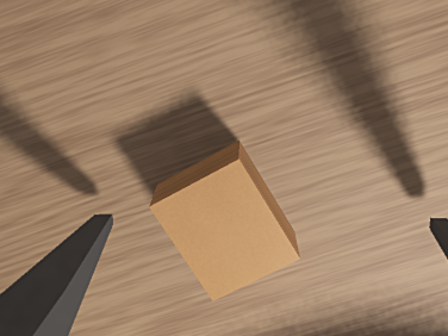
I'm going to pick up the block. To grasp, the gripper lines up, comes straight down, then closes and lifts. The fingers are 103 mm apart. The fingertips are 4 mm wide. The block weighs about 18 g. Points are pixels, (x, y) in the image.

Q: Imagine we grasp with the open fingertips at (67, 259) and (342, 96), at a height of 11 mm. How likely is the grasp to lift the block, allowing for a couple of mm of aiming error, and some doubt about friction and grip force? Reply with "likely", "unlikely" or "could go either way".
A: could go either way
